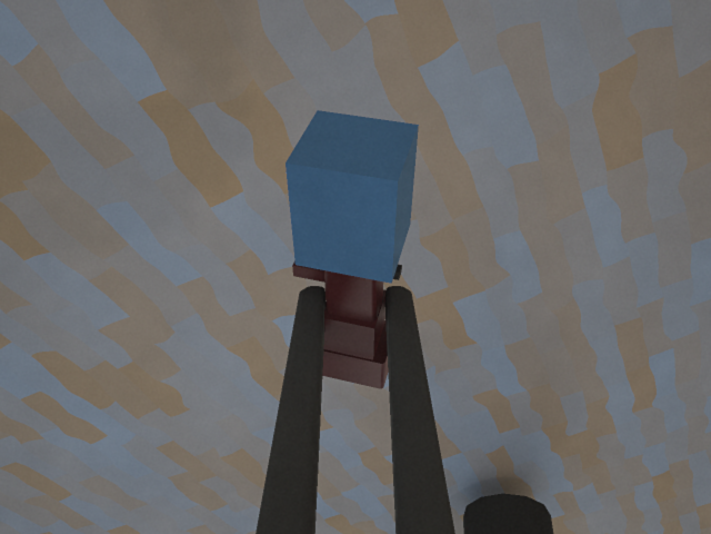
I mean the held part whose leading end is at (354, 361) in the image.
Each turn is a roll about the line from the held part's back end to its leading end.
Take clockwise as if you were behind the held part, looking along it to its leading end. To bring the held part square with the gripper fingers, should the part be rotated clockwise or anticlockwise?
anticlockwise
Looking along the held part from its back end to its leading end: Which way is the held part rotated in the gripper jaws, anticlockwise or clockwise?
clockwise
